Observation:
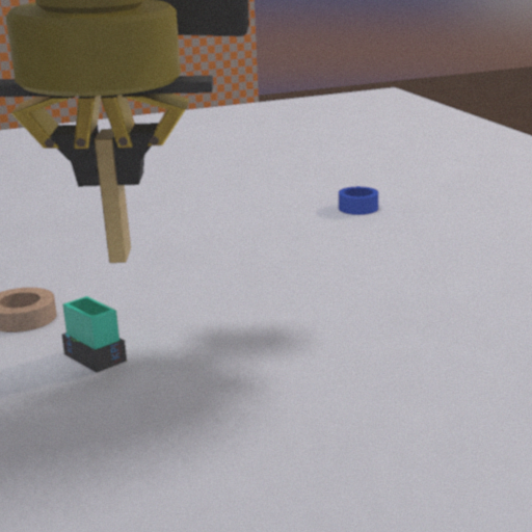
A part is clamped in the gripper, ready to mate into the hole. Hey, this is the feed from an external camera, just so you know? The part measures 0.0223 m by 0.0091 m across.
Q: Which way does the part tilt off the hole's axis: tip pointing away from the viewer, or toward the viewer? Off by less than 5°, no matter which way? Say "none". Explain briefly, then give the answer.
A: If it were straight, the part would be seen about 70° from end-on
It's seen about 69° from end-on
Its tail end leans 70 - 69 = 1° toward the viewer, so its tip points away from the viewer
Answer: none
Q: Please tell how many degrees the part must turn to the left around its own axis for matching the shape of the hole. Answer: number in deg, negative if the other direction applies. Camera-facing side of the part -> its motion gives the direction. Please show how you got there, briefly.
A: Across its tip, its midline runs from (112, 255) to (128, 255)
Matched to the hole, that would run from (113, 257) to (126, 253)
So it's rolled about 42° to the left
Answer: -42
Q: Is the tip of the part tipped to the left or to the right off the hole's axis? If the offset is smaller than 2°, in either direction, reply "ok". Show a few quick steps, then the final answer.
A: Tip at (120, 255)
50 mm back along its center line: (110, 164)
If it were straight, that would be at (110, 164)
The difference has a component of 0.9 px to the left
At about 2.01 px/mm, that's 0.9 / 2.01 = 0.4 mm
Its tail end leans asin(0.4 / 50) = 0° that way
Answer: ok
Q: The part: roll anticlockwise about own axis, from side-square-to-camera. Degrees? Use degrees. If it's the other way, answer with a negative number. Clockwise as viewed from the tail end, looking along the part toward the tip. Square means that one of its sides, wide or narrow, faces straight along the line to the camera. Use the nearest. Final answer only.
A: -10
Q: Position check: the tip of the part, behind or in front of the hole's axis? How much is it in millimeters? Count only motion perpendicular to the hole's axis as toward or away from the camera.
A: 25.6 mm in front
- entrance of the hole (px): (89, 306)
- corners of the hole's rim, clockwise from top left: (67, 303), (86, 297), (111, 309), (92, 316)
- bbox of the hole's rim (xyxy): [67, 297, 111, 316]
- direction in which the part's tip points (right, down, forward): [0.00, 0.91, 0.41]
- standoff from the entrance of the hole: 38.3 mm
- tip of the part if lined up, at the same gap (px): (81, 243)
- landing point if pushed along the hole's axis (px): (127, 320)
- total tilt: 1°
